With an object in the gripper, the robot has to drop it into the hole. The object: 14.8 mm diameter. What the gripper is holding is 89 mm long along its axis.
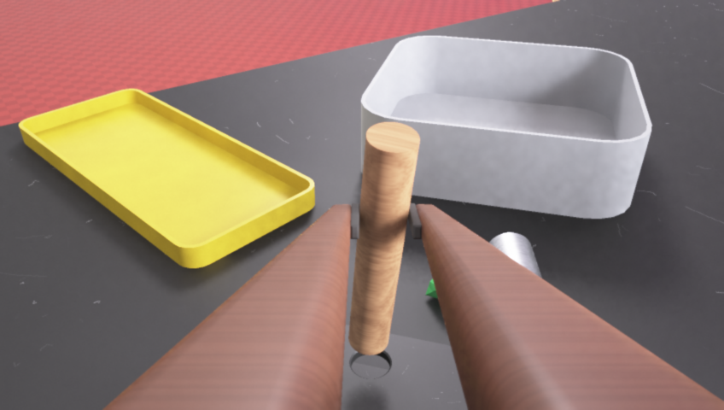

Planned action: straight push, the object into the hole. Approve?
No. Tilt the object's top 4.0° to the left and 7.6° away from the viewer, pivoting on its tip. Shift the object 1 mm to the right. Then guide it straight in.
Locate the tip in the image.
[368, 338]
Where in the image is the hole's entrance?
[370, 362]
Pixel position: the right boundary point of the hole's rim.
[390, 362]
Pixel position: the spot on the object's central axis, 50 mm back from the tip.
[380, 240]
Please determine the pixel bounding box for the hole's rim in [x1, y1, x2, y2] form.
[350, 347, 390, 377]
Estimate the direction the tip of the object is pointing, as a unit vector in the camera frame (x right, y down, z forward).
[-0.07, 0.76, 0.65]
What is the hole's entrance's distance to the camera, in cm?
23.9 cm
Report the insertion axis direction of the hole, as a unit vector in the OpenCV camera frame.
[0.00, 0.84, 0.54]
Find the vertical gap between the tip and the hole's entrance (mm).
13 mm
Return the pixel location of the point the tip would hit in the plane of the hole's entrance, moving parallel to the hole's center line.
[368, 362]
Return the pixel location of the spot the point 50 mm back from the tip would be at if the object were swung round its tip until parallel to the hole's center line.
[369, 226]
